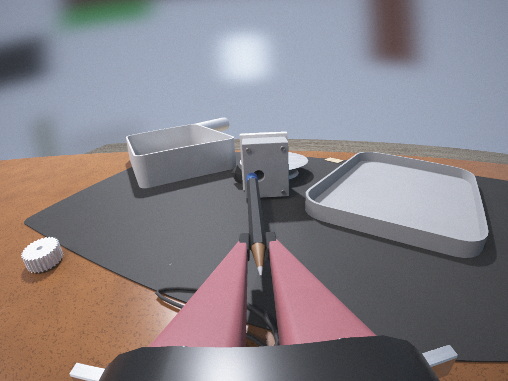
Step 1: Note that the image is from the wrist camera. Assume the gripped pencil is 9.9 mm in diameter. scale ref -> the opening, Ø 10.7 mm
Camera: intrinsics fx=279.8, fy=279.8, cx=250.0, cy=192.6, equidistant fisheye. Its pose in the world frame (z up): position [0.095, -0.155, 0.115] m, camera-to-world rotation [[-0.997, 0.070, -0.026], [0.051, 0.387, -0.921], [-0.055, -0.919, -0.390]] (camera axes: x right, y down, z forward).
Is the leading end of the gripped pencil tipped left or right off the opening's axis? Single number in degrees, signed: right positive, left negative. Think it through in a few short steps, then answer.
Leading end at (251, 177)
50 mm back along its center line: (254, 201)
If it were straight, that would be at (252, 199)
The difference has a component of 1.4 px right
At about 1.33 px/mm, that's 1.4 / 1.33 = 1.1 mm
Its rear end leans asin(1.1 / 50) = 1° that way, so its leading end points left
=> -1
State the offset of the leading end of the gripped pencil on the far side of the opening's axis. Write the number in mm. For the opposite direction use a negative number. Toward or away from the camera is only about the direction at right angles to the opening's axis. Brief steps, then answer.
Leading end at (251, 177), opening at (258, 175)
Gap along the axis ≈ 10.2 mm
Pushed straight in, it lands at (251, 173)
Its miss has a component of 2.8 px closer to the camera
Scale that way ≈ 0.99 px/mm
Offset = 2.8 / 0.99 = 2.8 mm
=> -2.8
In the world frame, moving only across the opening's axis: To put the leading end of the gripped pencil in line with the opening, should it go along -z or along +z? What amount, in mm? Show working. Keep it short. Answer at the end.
Move right ≈ 6.5 mm, along [-1.00, 0.05, 0.01]
Move farther from the camera ≈ 2.8 mm, along [-0.01, 0.00, -1.00]
z: 6.5 × 0.01 + 2.8 × -1.0 = -2.7 mm
=> -z, 2.7 mm
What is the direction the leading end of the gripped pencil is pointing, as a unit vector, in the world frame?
[-0.02, -1.00, 0.03]
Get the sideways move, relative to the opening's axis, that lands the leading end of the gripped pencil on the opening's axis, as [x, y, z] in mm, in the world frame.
[-6.5, 0.3, -2.7]
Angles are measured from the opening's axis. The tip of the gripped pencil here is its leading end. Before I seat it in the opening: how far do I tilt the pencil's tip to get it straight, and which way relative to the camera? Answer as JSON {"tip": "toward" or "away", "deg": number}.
{"tip": "away", "deg": 2}
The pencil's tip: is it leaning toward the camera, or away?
toward
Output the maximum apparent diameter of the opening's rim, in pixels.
11 px
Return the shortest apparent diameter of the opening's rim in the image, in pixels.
10 px
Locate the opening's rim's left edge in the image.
(253, 176)
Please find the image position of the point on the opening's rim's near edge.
(258, 170)
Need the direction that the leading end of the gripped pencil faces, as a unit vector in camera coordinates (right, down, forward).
[-0.03, -0.42, 0.91]
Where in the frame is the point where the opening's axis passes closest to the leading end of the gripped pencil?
(259, 179)
